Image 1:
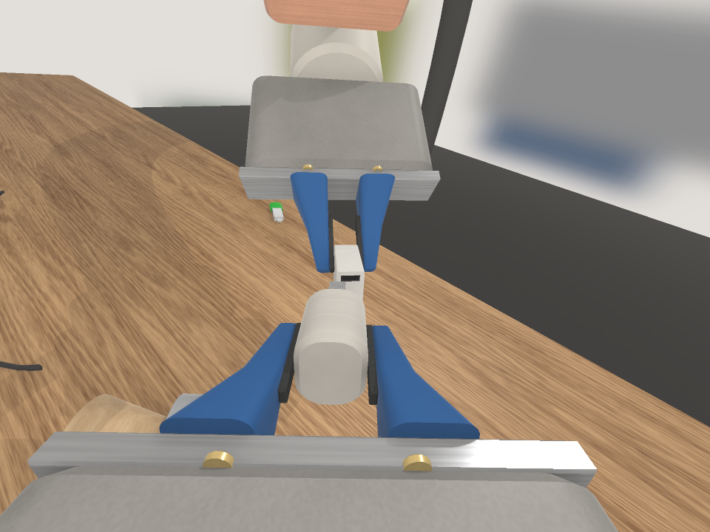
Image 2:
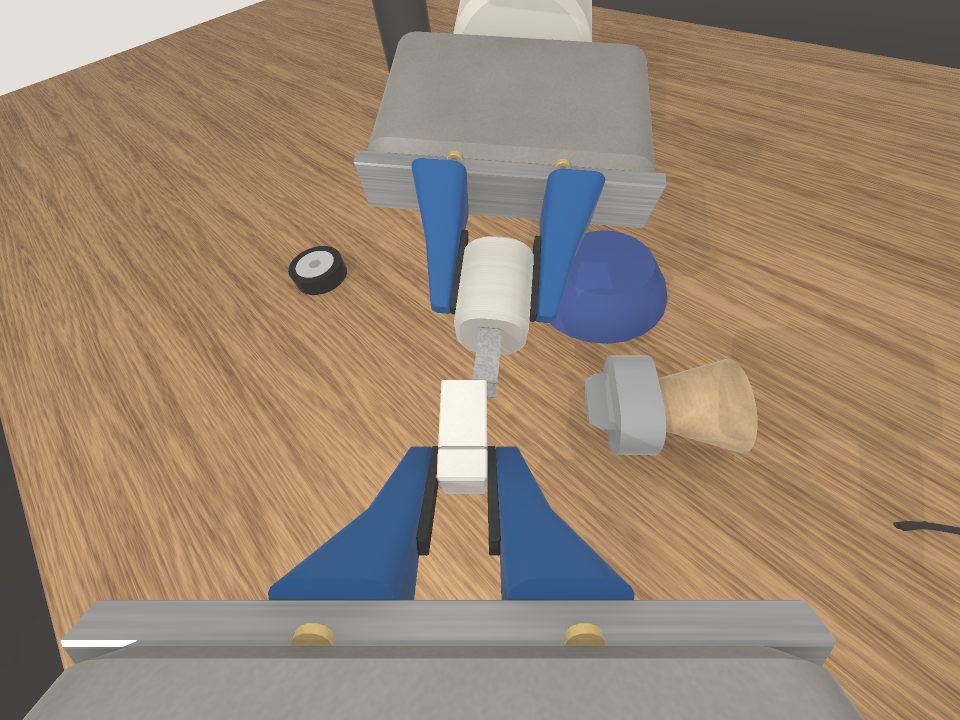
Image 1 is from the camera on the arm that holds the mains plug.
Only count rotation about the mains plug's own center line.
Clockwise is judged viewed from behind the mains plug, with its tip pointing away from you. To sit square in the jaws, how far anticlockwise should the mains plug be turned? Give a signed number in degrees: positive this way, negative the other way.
0
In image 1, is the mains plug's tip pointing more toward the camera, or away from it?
away
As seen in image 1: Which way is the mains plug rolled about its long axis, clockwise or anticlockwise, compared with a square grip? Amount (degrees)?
0°
